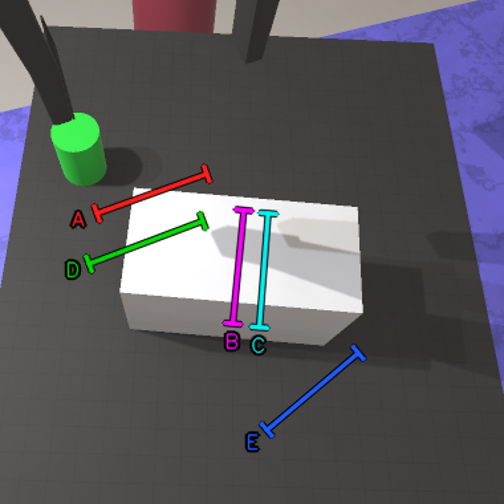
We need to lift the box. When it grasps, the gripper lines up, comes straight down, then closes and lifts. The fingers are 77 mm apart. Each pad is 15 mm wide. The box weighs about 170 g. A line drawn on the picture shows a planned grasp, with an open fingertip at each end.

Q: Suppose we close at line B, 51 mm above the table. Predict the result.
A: It's held firmly, and lifts cleanly.
